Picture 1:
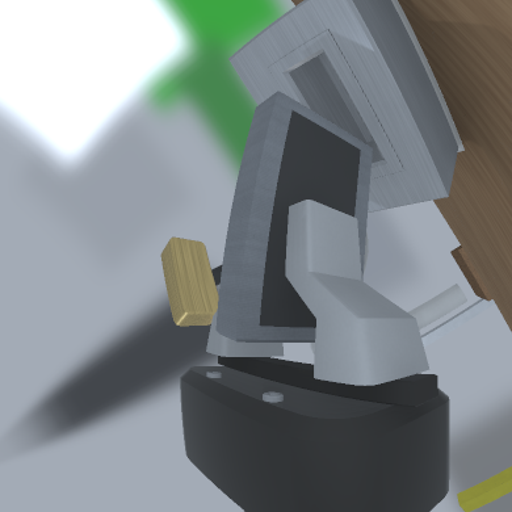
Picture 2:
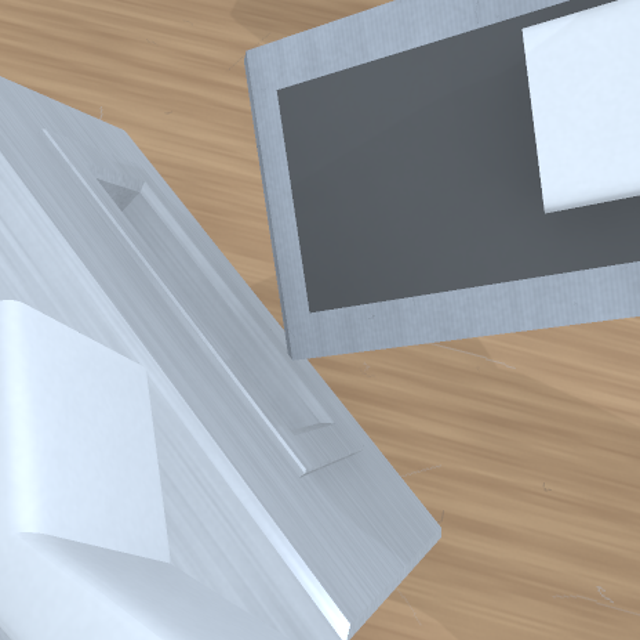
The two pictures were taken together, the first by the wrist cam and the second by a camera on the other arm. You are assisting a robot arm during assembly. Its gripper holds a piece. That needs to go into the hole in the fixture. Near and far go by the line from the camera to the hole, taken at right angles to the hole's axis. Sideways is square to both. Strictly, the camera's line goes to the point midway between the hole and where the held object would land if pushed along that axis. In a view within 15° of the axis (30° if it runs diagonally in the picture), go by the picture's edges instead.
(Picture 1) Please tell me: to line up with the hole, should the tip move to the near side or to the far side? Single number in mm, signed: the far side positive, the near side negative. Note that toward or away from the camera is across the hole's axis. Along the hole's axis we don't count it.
3.8
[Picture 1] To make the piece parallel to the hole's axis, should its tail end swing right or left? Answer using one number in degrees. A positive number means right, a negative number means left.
-29
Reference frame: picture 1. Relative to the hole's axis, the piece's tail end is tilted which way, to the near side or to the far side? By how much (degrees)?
far side, 15°
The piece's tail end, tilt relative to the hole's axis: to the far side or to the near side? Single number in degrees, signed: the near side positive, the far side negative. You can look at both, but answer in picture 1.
-15
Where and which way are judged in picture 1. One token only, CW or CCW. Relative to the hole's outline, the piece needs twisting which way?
CW
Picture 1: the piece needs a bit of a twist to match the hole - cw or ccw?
cw
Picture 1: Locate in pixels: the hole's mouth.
x=334, y=117
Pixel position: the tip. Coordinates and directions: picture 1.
x=318, y=126
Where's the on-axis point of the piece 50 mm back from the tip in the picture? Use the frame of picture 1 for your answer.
x=300, y=254
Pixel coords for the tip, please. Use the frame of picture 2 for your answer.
x=280, y=210
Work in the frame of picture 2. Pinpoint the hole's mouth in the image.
x=211, y=293
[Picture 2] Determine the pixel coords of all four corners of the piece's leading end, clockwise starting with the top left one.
x=243, y=60, x=272, y=71, x=313, y=345, x=288, y=354
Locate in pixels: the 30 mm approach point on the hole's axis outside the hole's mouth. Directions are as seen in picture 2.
x=348, y=165
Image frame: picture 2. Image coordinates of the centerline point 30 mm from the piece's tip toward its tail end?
x=470, y=167
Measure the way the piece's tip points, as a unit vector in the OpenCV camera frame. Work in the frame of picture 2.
[-0.83, 0.09, 0.55]
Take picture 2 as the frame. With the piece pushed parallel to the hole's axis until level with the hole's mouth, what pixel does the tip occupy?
x=206, y=280
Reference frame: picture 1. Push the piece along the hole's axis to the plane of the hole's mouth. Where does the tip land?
x=336, y=108
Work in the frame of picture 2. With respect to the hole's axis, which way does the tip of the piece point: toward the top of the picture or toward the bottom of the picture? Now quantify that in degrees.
up, 29°
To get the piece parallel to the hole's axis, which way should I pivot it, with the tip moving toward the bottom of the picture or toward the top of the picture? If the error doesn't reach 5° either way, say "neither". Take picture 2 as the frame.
down
